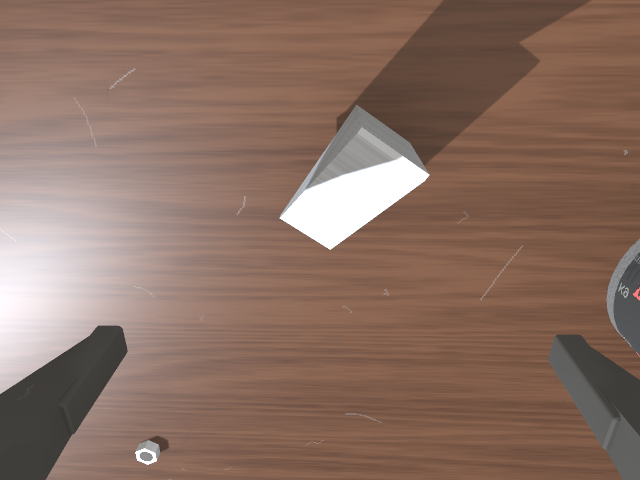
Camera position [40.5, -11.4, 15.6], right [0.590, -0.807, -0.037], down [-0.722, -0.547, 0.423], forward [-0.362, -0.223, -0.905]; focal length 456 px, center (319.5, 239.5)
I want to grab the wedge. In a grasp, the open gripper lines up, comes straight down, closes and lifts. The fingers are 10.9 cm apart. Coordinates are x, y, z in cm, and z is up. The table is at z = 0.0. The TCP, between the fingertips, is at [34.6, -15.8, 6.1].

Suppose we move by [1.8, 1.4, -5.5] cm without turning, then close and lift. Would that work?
Yes.

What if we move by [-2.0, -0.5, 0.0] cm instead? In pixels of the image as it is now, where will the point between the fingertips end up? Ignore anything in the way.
[304, 398]

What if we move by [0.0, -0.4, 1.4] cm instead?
[349, 389]

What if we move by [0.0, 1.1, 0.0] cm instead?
[299, 321]
